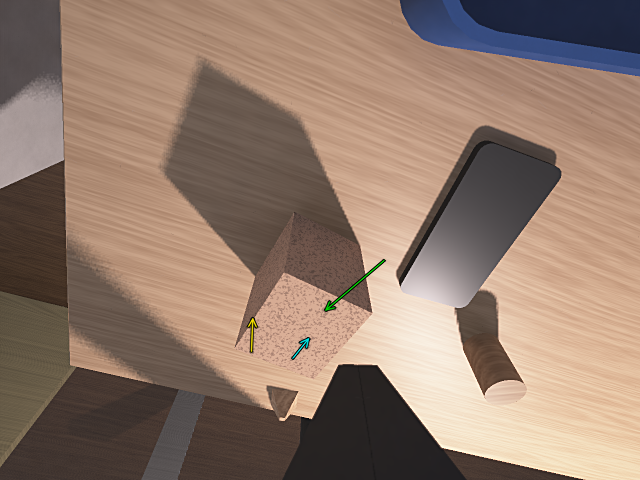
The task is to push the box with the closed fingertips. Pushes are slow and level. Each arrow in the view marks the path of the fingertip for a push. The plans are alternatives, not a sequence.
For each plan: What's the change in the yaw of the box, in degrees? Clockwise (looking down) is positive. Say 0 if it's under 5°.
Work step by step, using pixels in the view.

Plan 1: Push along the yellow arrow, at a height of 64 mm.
Center of mass: [303, 291]
Path: [251, 351] to [252, 318]
Looking along the push, its line passes 37 mm left of the center of mass.
Pushing on the left turns it clockwise.
Answer: 20

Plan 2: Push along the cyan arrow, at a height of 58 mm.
Center of mass: [303, 291]
Path: [292, 358] to [308, 338]
Looking along the push, its line passes 22 mm right of the center of mass.
Pushing on the right turns it counterclockwise.
Answer: -18
